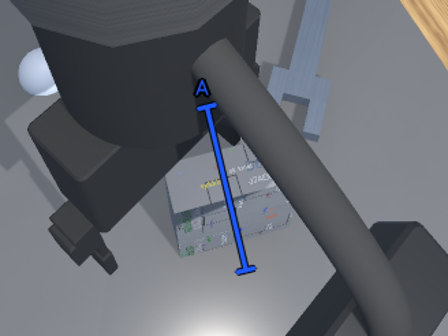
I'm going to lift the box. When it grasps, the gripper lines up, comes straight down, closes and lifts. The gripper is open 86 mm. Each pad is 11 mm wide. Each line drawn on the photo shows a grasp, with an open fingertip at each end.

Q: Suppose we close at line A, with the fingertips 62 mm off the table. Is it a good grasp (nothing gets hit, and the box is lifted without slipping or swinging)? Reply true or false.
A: true
